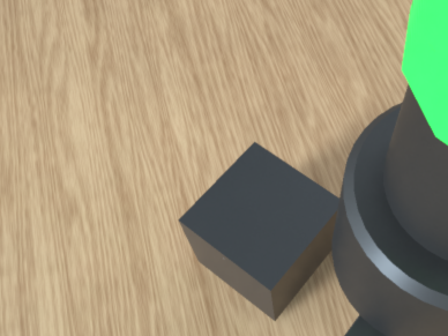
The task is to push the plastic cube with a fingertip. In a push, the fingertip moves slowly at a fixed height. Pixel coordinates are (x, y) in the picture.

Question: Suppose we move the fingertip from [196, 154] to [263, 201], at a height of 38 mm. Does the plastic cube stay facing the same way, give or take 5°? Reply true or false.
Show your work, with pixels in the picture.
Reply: In the picture, it goes mostly right.
The center of mass is at [265, 234]. Projected to the push's height, it's at [263, 220].
The push's line passes above the center of mass.
Pushing right, above the center of mass, turns it clockwise.
Answer: false
